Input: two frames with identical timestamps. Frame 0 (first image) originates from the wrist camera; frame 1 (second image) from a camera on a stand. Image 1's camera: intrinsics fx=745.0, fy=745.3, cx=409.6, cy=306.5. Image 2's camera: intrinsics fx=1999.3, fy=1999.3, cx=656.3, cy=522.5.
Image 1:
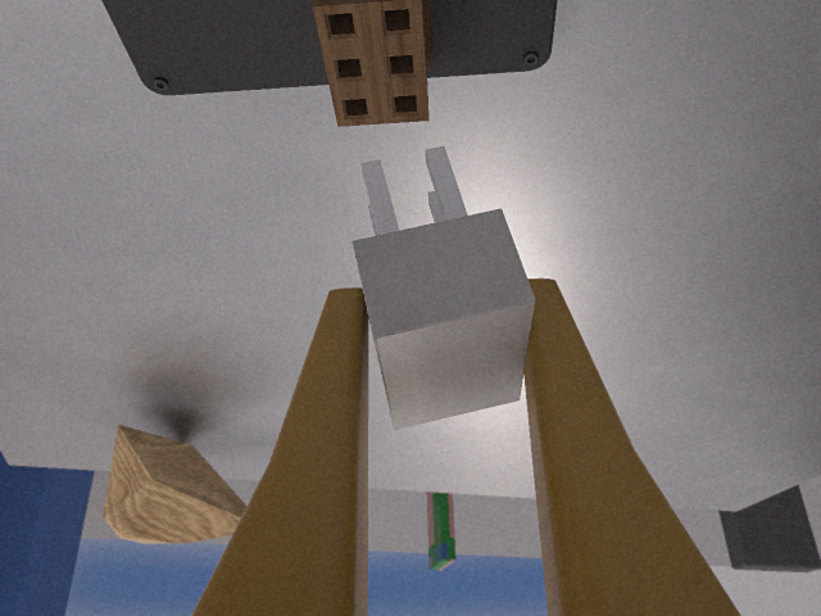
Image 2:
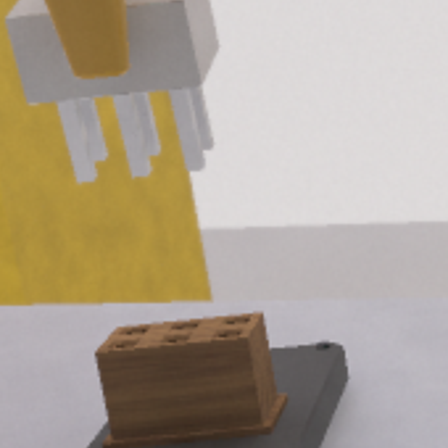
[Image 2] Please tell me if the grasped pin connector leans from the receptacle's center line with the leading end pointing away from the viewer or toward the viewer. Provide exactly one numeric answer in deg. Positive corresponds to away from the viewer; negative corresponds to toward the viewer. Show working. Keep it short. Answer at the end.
If it were straight, the grasped pin connector would be seen about 82° from end-on
It's seen about 70° from end-on
Its rear end leans 82 - 70 = 12° toward the viewer, so its leading end points away from the viewer
Final answer: 12

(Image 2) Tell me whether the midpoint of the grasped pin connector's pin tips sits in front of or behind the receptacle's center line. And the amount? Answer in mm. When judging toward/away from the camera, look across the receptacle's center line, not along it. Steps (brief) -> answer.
Image 2: leading end at (146, 163), receptacle at (180, 331)
Image 1: leading end at (407, 202), receptacle at (375, 68)
Let g be the gap along the axis, d the offset away from image 2's camera, and s the offset to the right in image 2
s ≈ -0.5 mm
In image 2 it looks 37.5 mm out along the axis: 0.97 g + 0.23 d = 37.5
In image 1 it looks 6.5 mm across the axis (right is positive): -0.94 d - 0.34 s = 6.5
Solving: g = 40.3 mm, d = -6.7 mm
Final answer: 6.7 mm in front

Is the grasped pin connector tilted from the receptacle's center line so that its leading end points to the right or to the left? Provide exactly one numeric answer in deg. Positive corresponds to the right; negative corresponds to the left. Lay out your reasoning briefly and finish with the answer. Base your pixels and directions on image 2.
Leading end at (146, 163)
10 mm back along its center line: (136, 119)
If it were straight, that would be at (138, 117)
The difference has a component of 2.2 px to the left
At about 4.7 px/mm, that's 2.2 / 4.7 = 0.5 mm
Its rear end leans asin(0.5 / 10) = 3° that way, so its leading end points to the right
Final answer: 3
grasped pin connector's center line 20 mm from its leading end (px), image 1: (431, 285)
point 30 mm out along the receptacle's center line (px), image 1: (374, 169)
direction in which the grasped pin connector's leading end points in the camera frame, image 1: [-0.22, -0.83, 0.51]
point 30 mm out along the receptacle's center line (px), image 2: (156, 203)
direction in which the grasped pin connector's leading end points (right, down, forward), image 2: [0.09, 0.84, 0.53]
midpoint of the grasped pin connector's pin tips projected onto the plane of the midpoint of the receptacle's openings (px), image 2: (179, 338)
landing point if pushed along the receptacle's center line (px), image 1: (404, 62)
